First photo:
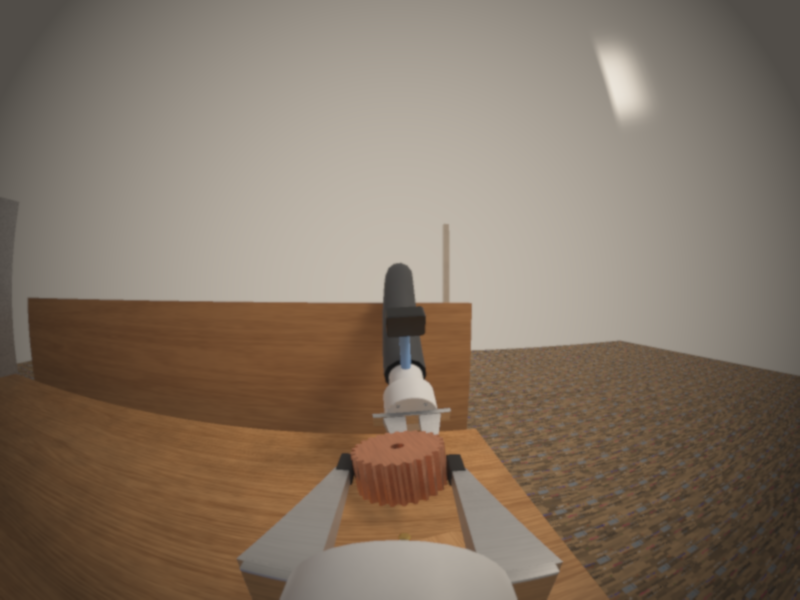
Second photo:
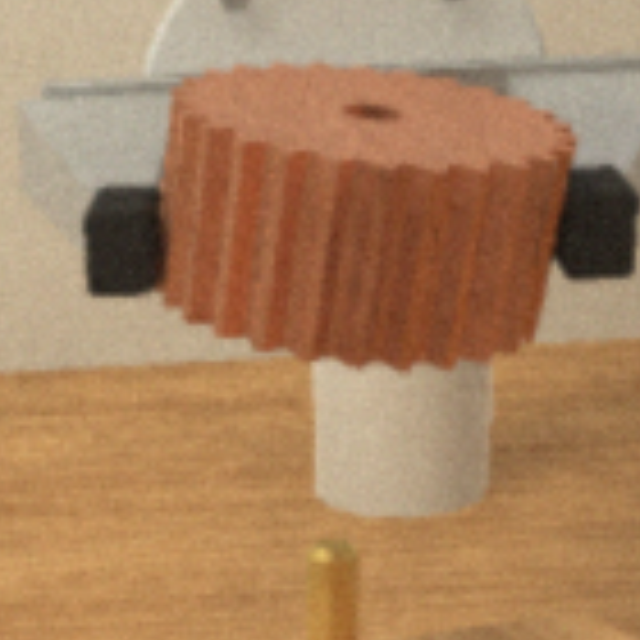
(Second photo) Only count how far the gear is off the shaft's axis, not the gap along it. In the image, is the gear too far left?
No
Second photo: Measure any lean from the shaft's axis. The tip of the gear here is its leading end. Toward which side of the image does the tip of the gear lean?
Left
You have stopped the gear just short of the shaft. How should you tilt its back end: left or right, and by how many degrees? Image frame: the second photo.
Left, 8°
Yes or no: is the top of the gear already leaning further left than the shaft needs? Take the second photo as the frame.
no
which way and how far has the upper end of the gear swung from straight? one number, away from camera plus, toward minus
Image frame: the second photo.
-6°
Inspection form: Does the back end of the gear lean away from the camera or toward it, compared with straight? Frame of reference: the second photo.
The back end leans 6° toward the camera.
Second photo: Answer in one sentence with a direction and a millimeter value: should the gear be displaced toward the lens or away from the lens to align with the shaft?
It should be displaced 6 mm away from the lens.
